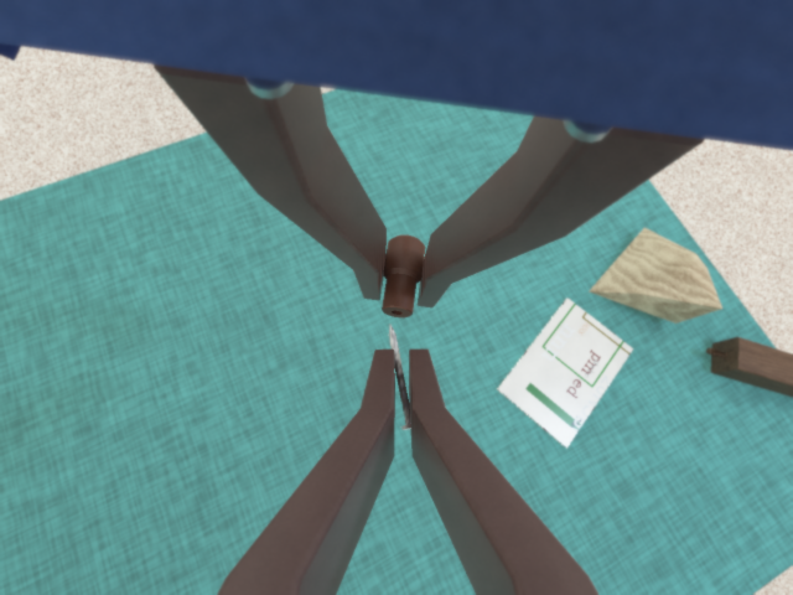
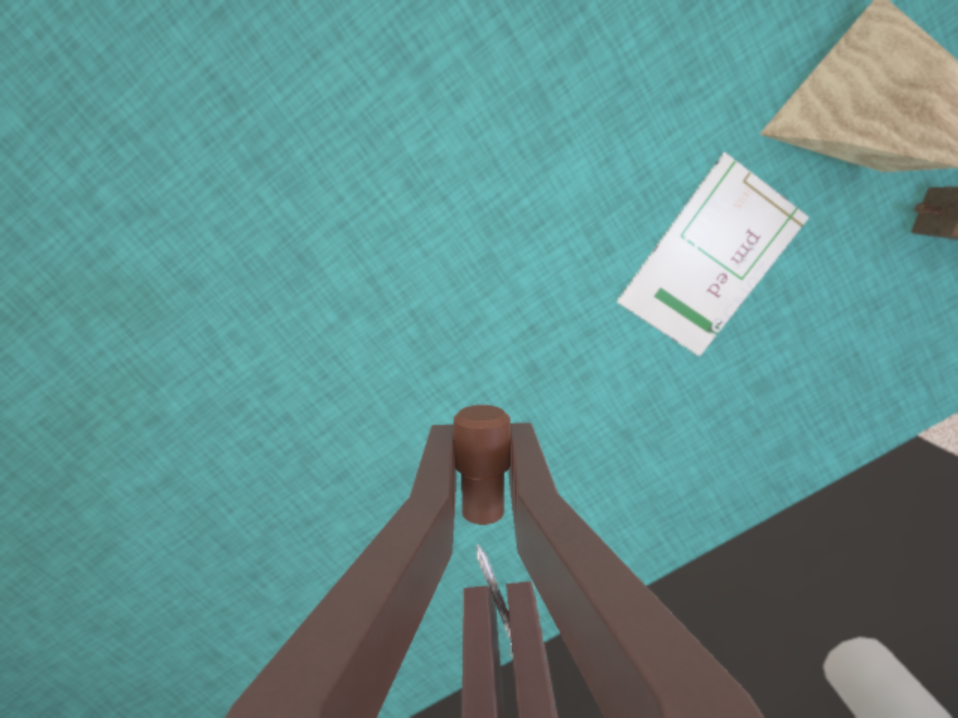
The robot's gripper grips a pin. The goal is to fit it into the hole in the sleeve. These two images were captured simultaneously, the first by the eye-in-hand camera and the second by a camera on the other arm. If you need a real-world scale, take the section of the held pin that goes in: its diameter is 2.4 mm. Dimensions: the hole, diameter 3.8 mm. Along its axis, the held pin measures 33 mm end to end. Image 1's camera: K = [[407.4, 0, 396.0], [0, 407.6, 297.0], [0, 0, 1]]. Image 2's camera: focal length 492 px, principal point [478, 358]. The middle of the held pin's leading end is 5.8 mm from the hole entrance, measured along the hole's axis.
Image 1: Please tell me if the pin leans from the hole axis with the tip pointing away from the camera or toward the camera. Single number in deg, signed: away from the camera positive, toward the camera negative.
2
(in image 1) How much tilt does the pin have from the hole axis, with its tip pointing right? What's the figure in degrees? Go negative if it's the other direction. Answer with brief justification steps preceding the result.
Tip at [390, 324]
30 mm back along its center line: [408, 418]
If it were straight, that would be at [376, 419]
The difference has a component of 31.7 px right
At about 3.36 px/mm, that's 31.7 / 3.36 = 9.4 mm
Its tail end leans asin(9.4 / 30) = 18° that way, so its tip points left
=> -18
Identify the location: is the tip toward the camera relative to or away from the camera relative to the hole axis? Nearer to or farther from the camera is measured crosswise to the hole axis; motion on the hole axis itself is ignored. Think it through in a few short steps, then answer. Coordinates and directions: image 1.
Image 1: tip at [390, 324], hole at [397, 312]
Image 2: tip at [477, 544], hole at [483, 513]
Let g be the gap along the axis, d the offset away from image 1's camera, and s the offset to the right in image 1
s ≈ -1.7 mm
In image 1 it looks 4.1 mm out along the axis: 0.94 g + 0.33 d = 4.1
In image 2 it looks 7.3 mm out along the axis: 0.85 g - 0.53 d - 0.01 s = 7.3
Solving: g = 5.9 mm, d = -4.3 mm
=> toward
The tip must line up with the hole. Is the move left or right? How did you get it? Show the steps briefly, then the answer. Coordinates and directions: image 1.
Tip at [390, 324], hole at [397, 312]
Gap along the axis ≈ 5.8 mm
Pushed straight in, it lands at [392, 307]
Its miss has a component of 4.9 px left
Scale that way ≈ 2.98 px/mm
Offset = 4.9 / 2.98 = 1.6 mm
=> right
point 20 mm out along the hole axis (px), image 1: [388, 370]
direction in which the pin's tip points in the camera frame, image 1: [-0.19, -0.91, 0.37]
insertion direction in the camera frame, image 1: [0.13, -0.92, 0.37]
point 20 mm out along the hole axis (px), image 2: [484, 581]
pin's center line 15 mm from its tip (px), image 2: [496, 593]
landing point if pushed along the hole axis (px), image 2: [476, 523]
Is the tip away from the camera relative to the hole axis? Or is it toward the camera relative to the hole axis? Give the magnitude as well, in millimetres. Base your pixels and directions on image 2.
toward, 4.4 mm
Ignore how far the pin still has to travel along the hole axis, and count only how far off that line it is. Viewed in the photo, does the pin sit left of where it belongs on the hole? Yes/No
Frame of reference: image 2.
Yes
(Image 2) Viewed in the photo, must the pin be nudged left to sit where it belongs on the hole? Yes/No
No
